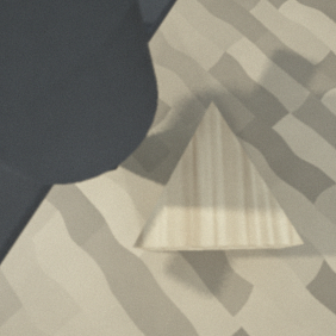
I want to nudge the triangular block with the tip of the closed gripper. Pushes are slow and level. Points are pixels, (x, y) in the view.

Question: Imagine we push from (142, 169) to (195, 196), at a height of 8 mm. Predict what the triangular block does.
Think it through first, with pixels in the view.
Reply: In the view, it goes mostly right.
The center of mass is at (214, 200). Projected to the push's height, it's at (213, 204).
The push's line passes through the center of mass.
Pushing right, through the center of mass, slides it with almost no turn.
Answer: It slides along with almost no turn.
